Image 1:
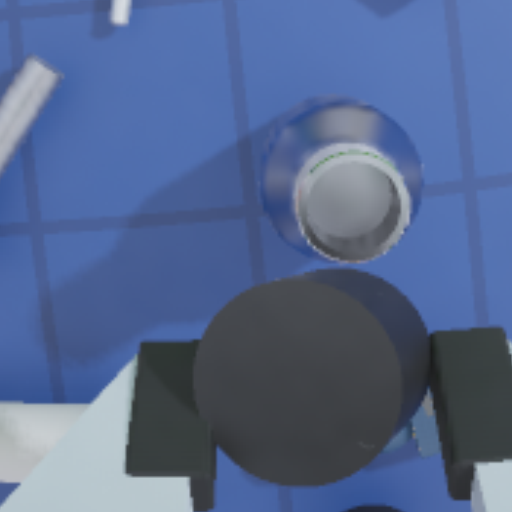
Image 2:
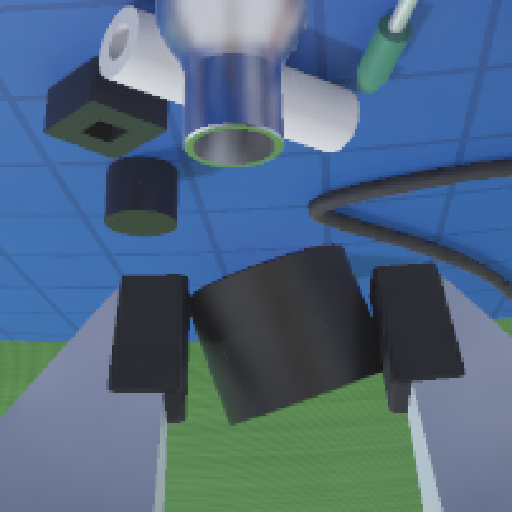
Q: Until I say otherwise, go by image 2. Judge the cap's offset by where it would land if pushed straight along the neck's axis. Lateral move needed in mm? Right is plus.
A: -4 mm
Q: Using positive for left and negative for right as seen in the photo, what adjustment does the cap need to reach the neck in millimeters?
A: +4 mm
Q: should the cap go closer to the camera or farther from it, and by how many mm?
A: farther from the camera, 15 mm
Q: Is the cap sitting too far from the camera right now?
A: No
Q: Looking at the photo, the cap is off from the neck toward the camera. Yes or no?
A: Yes
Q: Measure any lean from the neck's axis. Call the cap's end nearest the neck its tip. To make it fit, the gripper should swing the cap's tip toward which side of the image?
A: Right
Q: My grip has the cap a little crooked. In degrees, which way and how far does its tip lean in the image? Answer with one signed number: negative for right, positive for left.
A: 18°
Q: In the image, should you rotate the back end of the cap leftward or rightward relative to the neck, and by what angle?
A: Leftward, 18°
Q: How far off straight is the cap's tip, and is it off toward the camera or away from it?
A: 9°, toward the camera
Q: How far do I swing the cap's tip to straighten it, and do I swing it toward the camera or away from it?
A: 9°, away from the camera
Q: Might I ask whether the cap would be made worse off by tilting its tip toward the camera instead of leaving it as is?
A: Yes
